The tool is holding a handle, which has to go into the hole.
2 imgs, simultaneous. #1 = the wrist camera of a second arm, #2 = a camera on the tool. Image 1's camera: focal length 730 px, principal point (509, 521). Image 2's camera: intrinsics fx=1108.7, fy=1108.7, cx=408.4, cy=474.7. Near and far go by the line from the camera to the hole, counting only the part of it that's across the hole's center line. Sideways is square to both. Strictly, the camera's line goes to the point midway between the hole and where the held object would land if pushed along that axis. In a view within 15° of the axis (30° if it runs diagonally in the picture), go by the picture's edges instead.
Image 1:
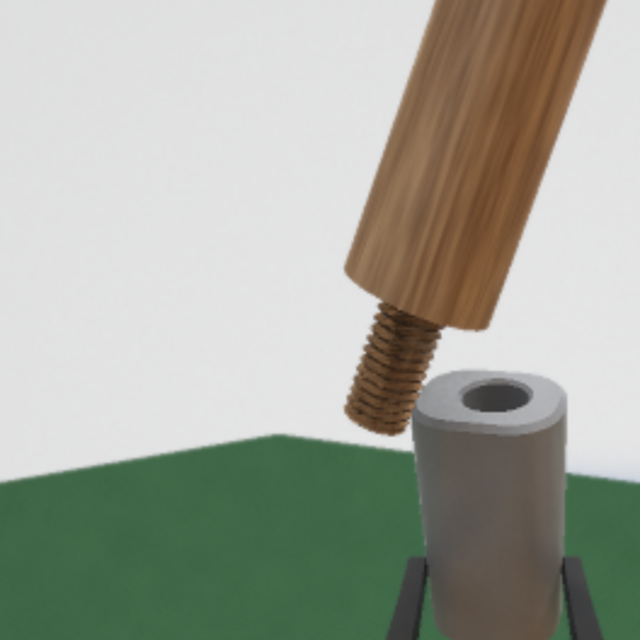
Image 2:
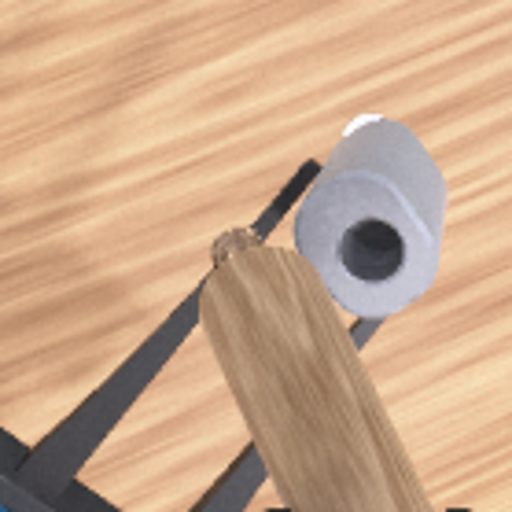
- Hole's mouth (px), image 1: (495, 394)
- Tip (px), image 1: (374, 420)
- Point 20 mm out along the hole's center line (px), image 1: (491, 275)
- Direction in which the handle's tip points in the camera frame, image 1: [-0.39, 0.81, 0.44]
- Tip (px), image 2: (237, 250)
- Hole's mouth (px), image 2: (371, 252)
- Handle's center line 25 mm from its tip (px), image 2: (271, 322)
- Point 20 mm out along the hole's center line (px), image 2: (359, 288)
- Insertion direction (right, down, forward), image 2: [0.06, -0.47, 0.88]
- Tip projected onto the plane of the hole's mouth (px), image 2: (241, 244)
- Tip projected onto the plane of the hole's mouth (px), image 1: (377, 440)

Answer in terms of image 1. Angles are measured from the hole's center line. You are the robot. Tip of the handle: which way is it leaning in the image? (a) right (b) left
b

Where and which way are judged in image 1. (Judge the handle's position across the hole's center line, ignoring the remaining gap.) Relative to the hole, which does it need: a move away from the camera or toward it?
away

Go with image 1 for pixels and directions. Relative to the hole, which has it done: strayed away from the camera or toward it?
toward

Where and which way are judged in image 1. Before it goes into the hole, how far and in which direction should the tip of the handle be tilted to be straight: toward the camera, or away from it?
4.4° away from the camera

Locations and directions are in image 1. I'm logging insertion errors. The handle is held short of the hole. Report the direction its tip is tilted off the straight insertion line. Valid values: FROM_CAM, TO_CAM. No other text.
TO_CAM

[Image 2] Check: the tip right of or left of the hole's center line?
Left
